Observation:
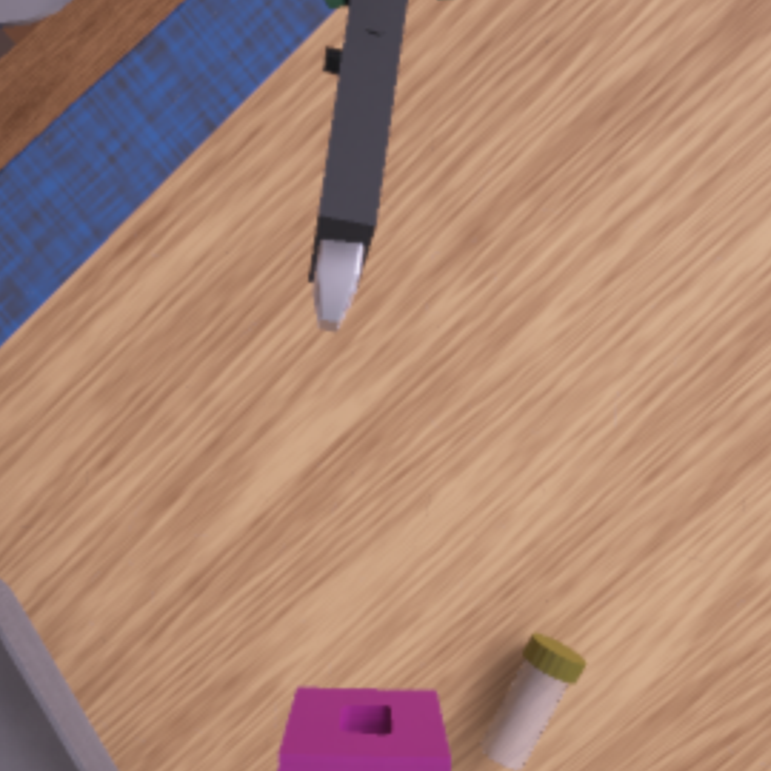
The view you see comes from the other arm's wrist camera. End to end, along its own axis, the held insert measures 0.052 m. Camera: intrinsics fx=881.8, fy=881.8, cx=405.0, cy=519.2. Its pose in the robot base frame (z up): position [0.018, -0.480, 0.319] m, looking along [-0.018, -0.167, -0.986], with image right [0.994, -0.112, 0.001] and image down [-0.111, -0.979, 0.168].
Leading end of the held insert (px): (329, 325)
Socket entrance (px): (366, 718)
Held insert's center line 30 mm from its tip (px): (371, 30)
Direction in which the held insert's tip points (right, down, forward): [-0.13, 0.98, -0.13]
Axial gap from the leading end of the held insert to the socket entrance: 37.2 mm
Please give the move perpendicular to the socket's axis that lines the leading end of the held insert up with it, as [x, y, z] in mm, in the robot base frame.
[4.6, -0.6, 1.3]
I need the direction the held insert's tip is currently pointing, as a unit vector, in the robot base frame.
[-0.23, -0.93, 0.29]
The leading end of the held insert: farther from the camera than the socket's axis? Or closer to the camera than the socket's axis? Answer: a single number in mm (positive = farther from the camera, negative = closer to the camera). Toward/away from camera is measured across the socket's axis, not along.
1.6
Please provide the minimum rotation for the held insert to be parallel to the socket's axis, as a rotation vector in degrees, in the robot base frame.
[14, -2, 5]
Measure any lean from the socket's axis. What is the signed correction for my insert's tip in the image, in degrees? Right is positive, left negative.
6°
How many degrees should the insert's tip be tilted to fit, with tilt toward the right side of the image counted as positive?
6°
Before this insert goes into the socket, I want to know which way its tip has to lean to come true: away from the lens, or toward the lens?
Away from the lens
